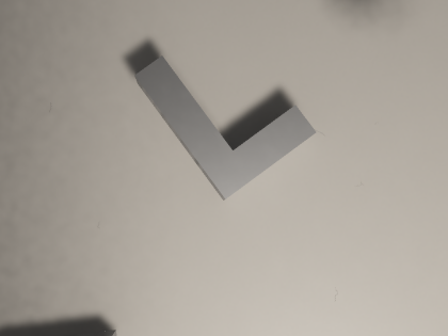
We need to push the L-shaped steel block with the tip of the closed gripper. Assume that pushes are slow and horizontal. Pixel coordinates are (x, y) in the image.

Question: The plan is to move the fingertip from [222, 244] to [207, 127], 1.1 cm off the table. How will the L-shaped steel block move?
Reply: It slides along with almost no turn.
